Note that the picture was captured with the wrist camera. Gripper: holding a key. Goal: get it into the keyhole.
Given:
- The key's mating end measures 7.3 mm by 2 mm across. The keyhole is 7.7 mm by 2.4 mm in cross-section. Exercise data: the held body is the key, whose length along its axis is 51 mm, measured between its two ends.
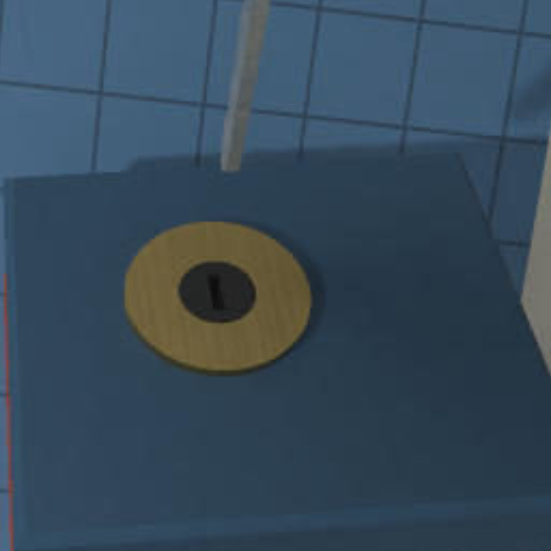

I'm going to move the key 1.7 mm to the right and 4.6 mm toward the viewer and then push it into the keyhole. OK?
Not yet. Roll the key 3 degrees anticlockwise, as seen from its tail end. Then make that move, and guide it straight in.

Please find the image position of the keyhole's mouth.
x=217, y=291

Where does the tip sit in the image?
x=228, y=166

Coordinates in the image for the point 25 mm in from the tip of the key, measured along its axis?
x=251, y=22

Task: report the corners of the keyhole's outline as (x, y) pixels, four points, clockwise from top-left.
x=207, y=274, x=220, y=273, x=227, y=309, x=213, y=310

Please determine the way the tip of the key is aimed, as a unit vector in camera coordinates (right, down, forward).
[0.00, 0.53, 0.85]

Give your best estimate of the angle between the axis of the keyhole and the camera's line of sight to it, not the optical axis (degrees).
38 degrees

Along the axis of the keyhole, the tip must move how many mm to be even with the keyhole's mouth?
24.6 mm

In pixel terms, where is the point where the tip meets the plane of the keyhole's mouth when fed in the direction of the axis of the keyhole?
x=211, y=269
